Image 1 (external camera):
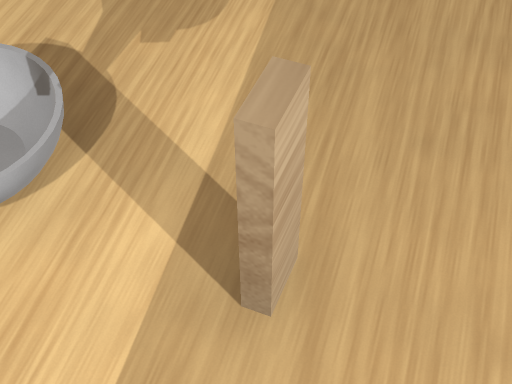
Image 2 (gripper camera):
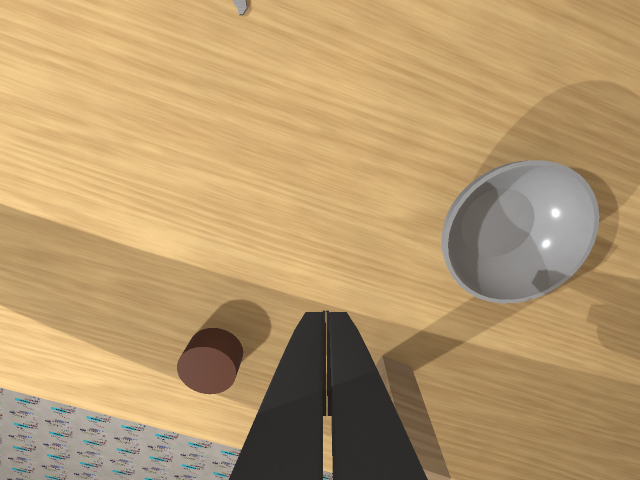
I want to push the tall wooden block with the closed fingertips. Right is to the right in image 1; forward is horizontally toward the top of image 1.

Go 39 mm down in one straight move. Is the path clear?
Yes
